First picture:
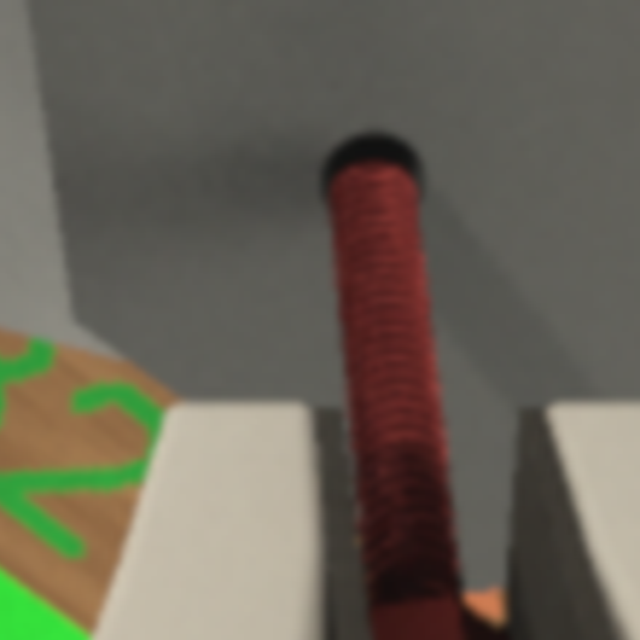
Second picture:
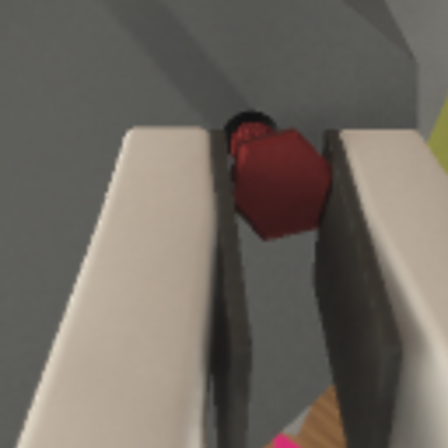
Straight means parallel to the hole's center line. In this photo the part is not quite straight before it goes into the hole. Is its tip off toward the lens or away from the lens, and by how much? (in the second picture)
Away from the lens, 20°
